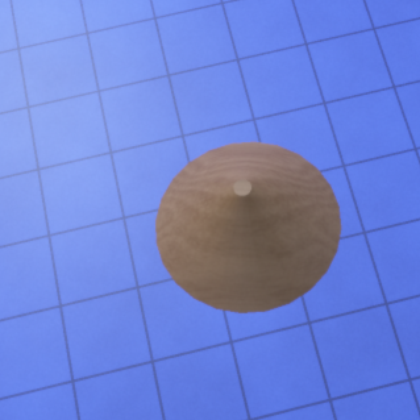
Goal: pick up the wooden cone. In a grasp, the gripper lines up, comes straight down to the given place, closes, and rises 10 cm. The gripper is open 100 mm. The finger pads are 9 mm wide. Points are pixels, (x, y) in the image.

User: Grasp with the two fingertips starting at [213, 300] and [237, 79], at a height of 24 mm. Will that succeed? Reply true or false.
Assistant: false
